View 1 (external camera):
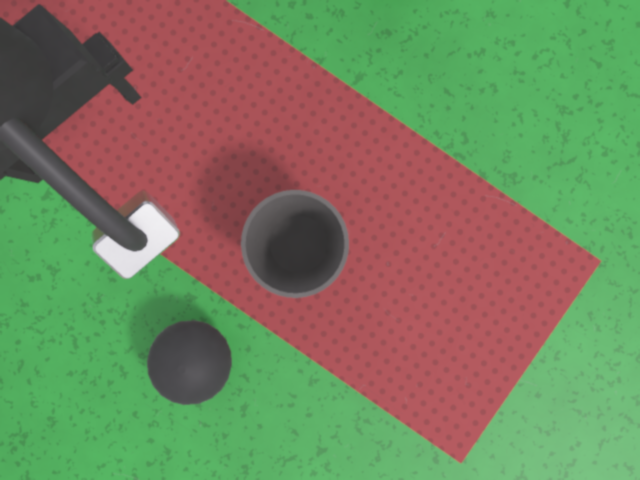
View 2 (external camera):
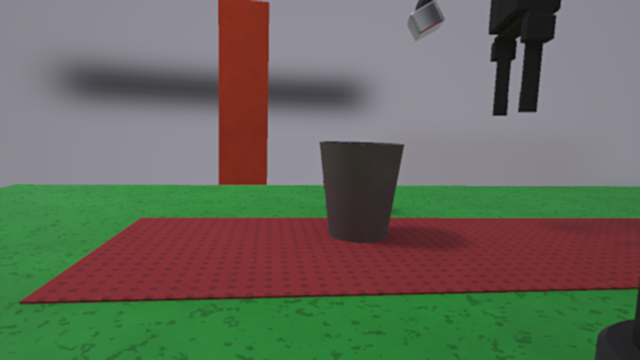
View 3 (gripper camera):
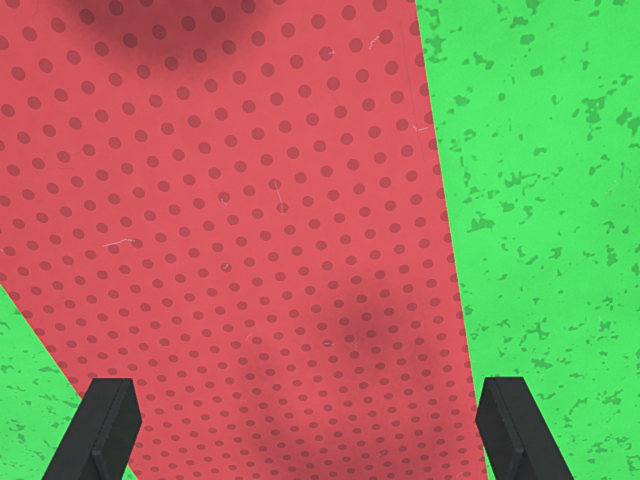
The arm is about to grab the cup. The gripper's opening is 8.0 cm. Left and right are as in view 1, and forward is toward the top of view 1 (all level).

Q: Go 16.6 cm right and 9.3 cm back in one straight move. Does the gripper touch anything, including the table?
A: No.
